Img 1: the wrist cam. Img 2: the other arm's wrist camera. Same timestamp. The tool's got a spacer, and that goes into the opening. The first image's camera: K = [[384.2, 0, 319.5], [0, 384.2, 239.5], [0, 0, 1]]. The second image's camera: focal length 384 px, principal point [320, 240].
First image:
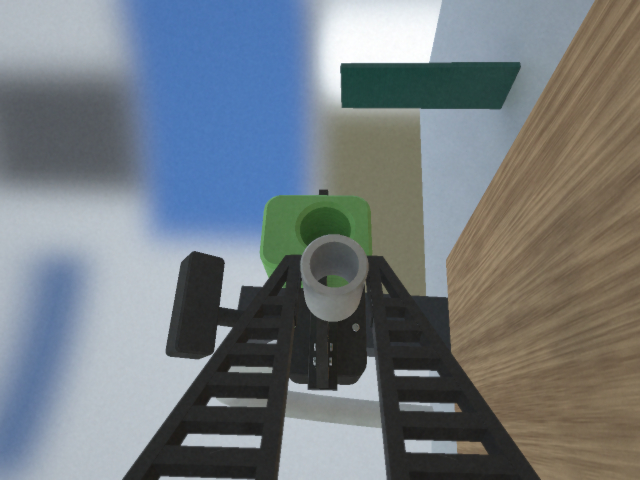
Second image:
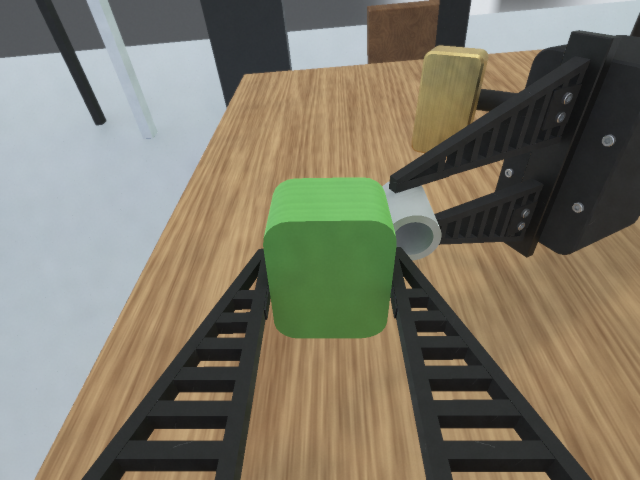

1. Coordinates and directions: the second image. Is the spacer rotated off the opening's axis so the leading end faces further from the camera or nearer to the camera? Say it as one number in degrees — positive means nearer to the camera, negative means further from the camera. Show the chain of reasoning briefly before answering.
Leading end at [412, 239]
20 mm back along its center line: [403, 209]
If it were straight, that would be at [403, 209]
The difference has a component of 0.3 px further from the camera
At about 2.04 px/mm, that's 0.3 / 2.04 = 0.1 mm
Its tail end leans asin(0.1 / 20) = 0° that way
Final answer: 0

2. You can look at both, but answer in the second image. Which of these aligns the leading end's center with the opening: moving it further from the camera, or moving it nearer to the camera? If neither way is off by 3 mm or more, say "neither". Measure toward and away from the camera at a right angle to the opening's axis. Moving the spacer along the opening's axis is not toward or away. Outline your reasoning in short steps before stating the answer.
The second image: leading end at [412, 239], opening at [326, 245]
The first image: leading end at [332, 293], opening at [325, 227]
Let g be the gap along the axis, d the offset away from the second image's camera, and s the offset to the right in the second image
s ≈ 30.4 mm
In the second image it looks 2.1 mm out along the axis: 0.61 g - 0.78 d + 0.15 s = 2.1
In the first image it looks 2.3 mm across the axis (right is positive): 0.98 d - 0.21 s = 2.3
Solving: g = 7.3 mm, d = 8.9 mm
Final answer: nearer
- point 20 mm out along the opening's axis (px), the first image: [325, 202]
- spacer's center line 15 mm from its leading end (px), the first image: [333, 280]
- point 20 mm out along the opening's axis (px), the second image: [326, 213]
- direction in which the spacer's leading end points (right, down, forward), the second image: [-0.01, 0.60, -0.80]
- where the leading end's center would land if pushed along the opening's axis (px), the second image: [416, 251]
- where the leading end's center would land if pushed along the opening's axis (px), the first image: [332, 299]

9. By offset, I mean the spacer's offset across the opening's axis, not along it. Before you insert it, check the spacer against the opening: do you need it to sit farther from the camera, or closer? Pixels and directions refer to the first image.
Farther

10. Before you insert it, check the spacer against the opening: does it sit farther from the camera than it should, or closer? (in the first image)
Closer
